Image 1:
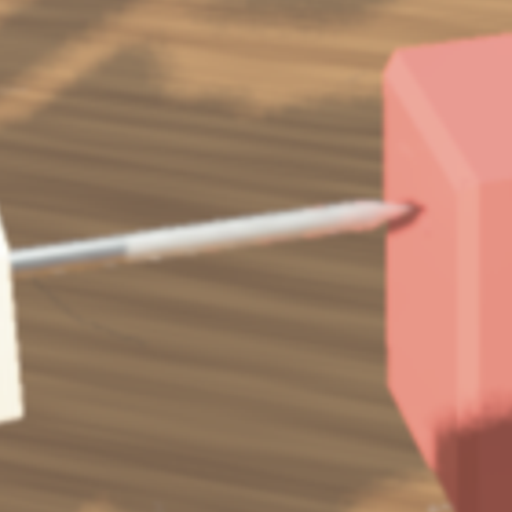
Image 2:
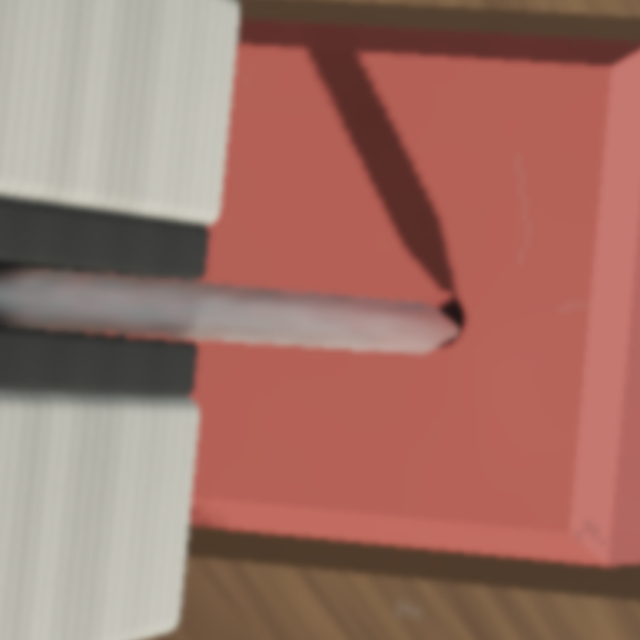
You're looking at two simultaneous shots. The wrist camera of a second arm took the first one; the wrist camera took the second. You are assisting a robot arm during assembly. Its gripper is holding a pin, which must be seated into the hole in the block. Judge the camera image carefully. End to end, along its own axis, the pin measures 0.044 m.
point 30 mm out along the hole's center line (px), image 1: (59, 273)
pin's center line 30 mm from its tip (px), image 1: (42, 261)
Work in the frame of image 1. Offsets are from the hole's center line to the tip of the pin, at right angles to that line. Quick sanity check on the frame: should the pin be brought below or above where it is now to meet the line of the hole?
Below
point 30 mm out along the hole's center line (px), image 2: (58, 287)
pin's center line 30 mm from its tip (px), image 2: (73, 300)
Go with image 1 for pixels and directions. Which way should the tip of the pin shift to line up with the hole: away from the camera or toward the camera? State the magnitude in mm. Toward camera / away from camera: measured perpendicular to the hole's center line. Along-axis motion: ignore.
away, 1 mm
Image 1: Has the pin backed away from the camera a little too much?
No
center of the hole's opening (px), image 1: (425, 220)
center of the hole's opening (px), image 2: (439, 319)
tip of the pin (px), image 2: (456, 330)
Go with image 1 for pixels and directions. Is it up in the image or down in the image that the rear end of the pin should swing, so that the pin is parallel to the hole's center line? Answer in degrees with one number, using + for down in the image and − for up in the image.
0
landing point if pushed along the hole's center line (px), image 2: (470, 331)
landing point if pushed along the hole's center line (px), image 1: (426, 206)
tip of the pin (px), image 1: (410, 208)
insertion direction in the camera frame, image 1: [0.98, -0.14, 0.14]
